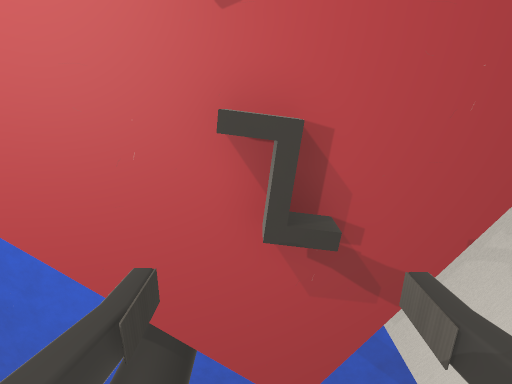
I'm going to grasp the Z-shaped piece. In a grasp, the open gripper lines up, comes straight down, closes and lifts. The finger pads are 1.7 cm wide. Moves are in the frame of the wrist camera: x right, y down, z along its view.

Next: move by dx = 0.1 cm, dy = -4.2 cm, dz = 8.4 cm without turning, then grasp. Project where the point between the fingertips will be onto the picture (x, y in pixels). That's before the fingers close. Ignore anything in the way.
(271, 190)

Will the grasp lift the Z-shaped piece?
Yes.
